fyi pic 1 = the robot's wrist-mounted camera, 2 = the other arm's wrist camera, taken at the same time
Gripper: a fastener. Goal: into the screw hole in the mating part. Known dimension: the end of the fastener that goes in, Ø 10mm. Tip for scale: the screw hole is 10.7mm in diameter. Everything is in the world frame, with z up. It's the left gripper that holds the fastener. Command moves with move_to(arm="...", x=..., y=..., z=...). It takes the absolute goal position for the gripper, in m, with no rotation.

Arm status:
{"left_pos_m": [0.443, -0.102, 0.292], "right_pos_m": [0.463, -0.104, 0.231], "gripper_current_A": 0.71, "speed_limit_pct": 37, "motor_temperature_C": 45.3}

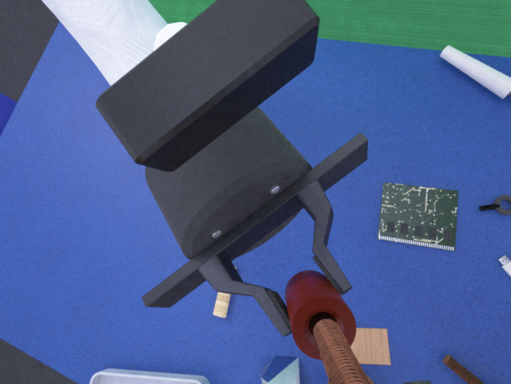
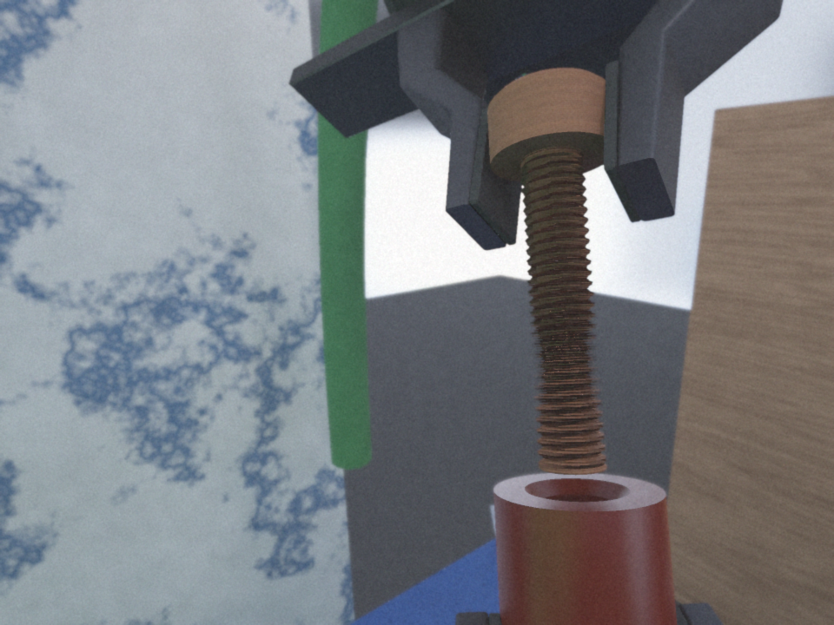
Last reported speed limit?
37%
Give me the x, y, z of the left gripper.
[0.443, -0.102, 0.292]
